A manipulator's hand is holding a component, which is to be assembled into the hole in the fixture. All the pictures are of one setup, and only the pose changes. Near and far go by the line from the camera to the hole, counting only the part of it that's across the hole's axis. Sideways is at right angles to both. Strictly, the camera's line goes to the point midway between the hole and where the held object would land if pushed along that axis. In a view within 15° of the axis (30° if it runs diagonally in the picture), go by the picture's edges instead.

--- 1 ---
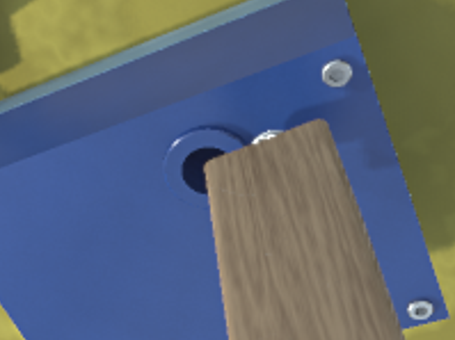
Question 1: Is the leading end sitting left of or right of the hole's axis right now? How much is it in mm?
13.0 mm right
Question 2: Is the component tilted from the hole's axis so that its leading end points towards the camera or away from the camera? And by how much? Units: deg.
1° towards
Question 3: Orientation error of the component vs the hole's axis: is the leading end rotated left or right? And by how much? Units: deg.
5° left
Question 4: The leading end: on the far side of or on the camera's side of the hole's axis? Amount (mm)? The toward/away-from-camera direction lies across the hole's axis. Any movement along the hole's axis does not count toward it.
6.2 mm to the camera's side

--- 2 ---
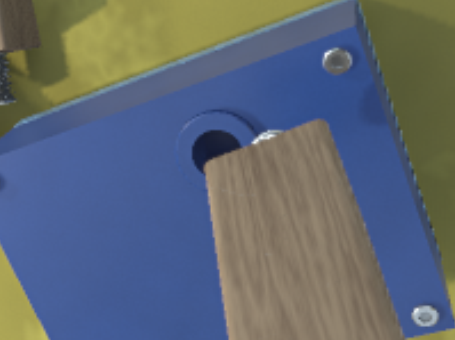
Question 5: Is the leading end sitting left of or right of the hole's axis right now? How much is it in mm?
10.8 mm right
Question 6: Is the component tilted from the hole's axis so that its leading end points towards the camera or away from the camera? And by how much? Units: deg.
6° towards
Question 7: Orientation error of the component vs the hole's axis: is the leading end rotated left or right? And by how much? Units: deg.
14° left
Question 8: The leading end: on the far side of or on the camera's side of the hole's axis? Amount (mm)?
10.0 mm to the camera's side

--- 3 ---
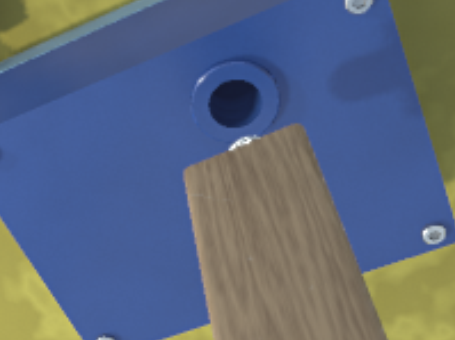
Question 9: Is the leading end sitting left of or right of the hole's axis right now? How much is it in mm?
1.1 mm right
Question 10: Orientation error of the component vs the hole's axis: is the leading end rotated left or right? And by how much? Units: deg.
2° left
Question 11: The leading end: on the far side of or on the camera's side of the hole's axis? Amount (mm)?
4.0 mm to the far side

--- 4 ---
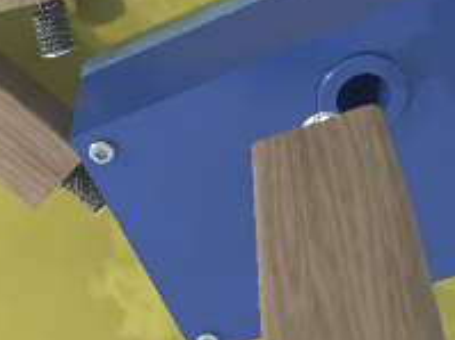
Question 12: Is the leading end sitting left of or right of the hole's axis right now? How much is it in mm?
9.5 mm left
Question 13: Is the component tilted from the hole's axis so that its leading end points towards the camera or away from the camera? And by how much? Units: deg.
0°
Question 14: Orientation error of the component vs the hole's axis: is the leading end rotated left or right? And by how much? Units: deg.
6° right

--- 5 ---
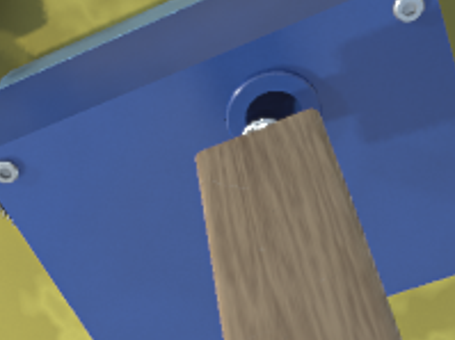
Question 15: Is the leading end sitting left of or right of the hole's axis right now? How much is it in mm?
2.8 mm left
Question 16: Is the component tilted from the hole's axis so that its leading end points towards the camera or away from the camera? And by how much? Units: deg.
2° towards
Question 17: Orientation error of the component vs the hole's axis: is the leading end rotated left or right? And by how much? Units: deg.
1° left
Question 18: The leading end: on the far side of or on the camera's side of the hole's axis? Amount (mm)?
1.1 mm to the far side

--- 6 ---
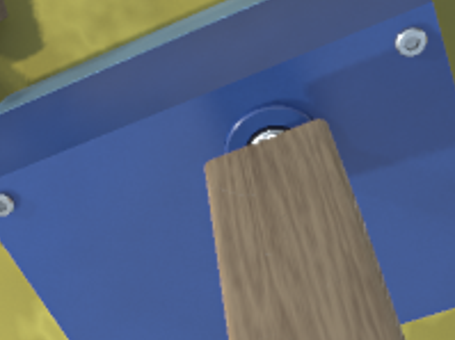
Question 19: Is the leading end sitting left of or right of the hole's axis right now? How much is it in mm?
0.0 mm
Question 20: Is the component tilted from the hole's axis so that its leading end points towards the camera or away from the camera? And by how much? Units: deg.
0°
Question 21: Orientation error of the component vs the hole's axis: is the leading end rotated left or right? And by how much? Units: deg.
0°
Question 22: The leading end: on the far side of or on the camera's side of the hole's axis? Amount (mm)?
0.0 mm

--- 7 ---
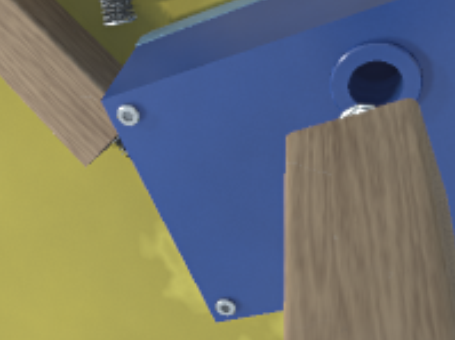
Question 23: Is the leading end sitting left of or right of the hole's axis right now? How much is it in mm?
2.2 mm left
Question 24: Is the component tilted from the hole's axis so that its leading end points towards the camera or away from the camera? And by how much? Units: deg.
3° towards
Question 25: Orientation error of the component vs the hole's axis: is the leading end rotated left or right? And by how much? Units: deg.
4° left
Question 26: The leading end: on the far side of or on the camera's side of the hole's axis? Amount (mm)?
2.0 mm to the camera's side
